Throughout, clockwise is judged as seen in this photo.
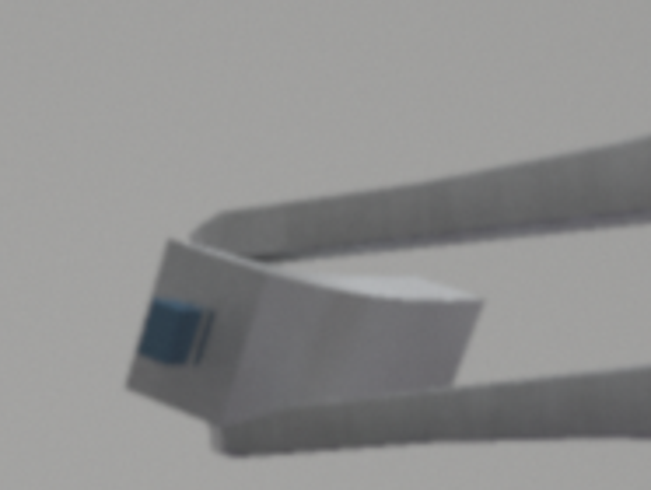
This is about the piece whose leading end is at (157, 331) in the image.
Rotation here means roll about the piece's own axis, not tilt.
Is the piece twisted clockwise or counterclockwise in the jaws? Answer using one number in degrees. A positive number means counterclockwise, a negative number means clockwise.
-26.4
